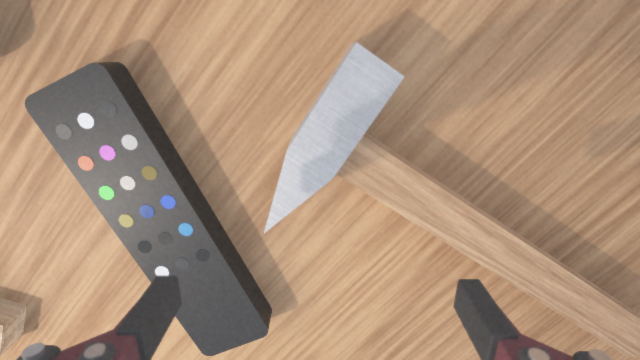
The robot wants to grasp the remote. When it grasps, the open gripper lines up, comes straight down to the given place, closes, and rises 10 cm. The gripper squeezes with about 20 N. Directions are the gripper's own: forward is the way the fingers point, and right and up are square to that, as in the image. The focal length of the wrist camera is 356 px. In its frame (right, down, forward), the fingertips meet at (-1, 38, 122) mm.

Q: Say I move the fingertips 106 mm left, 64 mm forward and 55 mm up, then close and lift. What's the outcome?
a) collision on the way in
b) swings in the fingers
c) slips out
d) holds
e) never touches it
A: d

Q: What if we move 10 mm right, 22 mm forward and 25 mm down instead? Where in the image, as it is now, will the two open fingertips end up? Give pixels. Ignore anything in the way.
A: (230, 306) and (451, 309)

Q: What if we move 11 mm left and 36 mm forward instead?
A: (185, 238) and (400, 240)

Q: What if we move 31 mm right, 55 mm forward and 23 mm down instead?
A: (286, 260) and (470, 263)
